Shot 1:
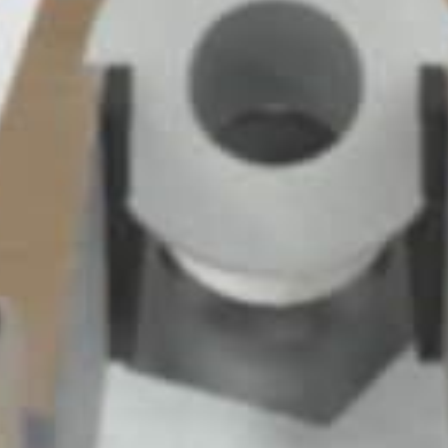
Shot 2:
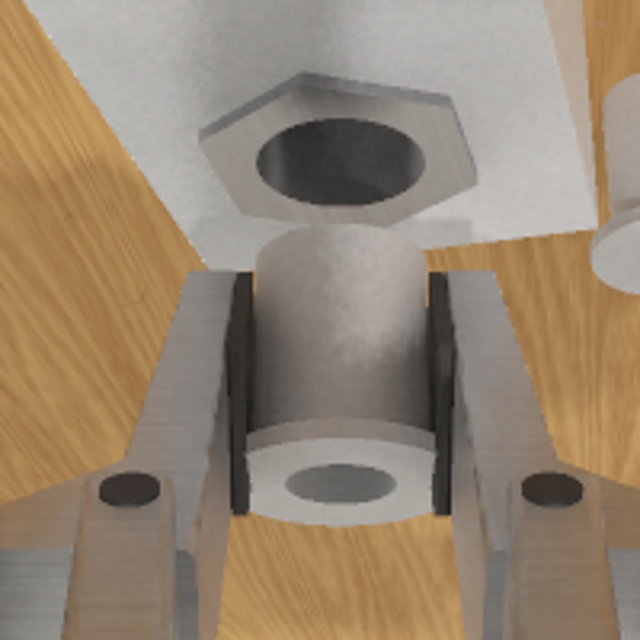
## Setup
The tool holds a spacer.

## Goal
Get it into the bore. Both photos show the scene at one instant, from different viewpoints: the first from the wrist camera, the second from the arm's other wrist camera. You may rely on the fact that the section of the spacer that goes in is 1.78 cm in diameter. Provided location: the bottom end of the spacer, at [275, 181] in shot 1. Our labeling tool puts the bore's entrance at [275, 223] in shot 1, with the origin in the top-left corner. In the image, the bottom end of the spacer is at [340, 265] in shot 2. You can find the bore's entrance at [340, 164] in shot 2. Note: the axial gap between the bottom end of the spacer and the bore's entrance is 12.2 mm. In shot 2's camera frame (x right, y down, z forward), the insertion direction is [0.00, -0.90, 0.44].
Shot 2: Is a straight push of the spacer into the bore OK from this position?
Yes. It's lined up and straight, so guide it straight in.
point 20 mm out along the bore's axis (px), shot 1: [275, 154]
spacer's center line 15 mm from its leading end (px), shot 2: [340, 397]
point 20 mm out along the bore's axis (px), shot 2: [340, 332]
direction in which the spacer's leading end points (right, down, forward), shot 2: [0.00, -0.90, 0.44]
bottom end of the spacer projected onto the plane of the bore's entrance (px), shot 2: [340, 165]
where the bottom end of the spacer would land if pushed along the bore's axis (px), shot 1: [275, 221]
